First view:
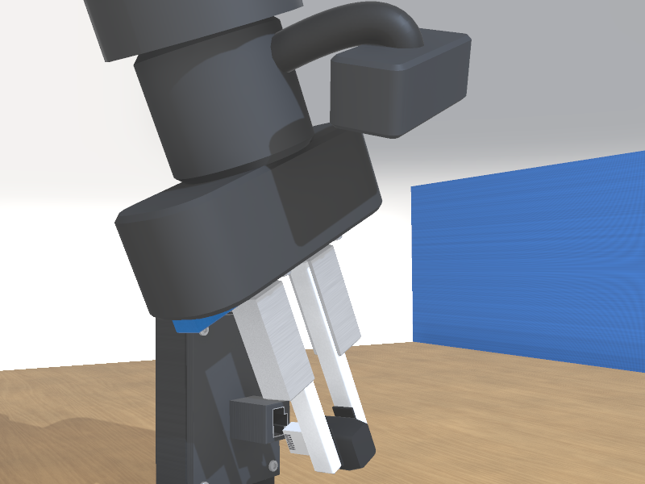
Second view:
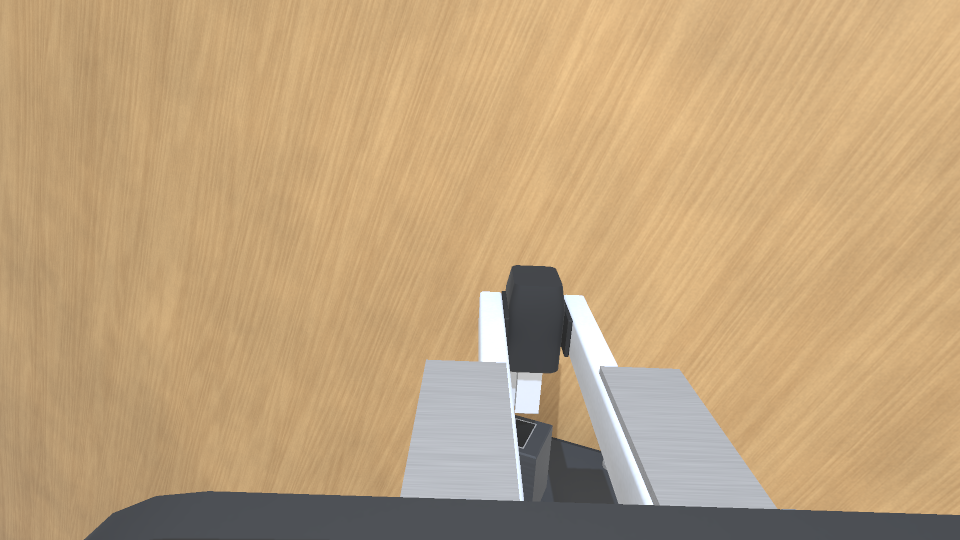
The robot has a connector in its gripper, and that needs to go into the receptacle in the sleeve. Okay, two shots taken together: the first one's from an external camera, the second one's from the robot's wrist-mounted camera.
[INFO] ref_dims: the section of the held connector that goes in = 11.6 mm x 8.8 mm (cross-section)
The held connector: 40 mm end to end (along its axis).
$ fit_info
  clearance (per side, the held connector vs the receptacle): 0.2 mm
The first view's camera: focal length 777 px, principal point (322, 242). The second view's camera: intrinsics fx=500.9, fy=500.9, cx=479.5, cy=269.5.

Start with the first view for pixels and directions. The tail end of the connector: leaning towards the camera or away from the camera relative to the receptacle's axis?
Towards
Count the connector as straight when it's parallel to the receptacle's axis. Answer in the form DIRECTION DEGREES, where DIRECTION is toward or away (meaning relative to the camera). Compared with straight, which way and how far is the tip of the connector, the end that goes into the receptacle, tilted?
away 2
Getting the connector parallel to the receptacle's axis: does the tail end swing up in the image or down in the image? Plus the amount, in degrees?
Down, 2°
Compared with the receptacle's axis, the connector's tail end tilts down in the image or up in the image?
Up
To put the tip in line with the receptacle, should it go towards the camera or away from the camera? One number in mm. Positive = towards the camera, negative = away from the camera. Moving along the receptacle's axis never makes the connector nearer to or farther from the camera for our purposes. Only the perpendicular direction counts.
+2.0
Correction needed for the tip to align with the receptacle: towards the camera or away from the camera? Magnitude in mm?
Towards, 2.0 mm
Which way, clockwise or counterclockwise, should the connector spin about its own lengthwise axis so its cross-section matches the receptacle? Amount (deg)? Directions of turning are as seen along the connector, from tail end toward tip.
Clockwise, 23°
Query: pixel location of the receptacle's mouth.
(278, 421)
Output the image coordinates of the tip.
(290, 437)
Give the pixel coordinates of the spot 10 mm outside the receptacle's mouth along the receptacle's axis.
(295, 424)
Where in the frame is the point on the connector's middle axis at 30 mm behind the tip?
(345, 443)
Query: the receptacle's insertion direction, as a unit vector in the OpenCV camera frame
[-0.79, 0.03, 0.61]
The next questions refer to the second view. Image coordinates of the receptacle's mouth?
(517, 432)
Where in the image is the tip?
(524, 401)
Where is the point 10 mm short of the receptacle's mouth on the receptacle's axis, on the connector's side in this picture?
(520, 401)
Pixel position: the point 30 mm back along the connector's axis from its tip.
(533, 308)
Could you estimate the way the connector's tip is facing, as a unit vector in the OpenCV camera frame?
[-0.04, 0.94, 0.35]
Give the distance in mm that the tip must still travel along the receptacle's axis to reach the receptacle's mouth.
6.5 mm
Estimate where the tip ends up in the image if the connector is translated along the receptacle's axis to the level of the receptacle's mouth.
(523, 421)
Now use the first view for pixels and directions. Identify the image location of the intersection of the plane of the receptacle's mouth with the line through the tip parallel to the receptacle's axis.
(279, 435)
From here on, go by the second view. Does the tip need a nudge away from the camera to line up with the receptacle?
No
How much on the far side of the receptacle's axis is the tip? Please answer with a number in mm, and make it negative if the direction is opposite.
+5.9
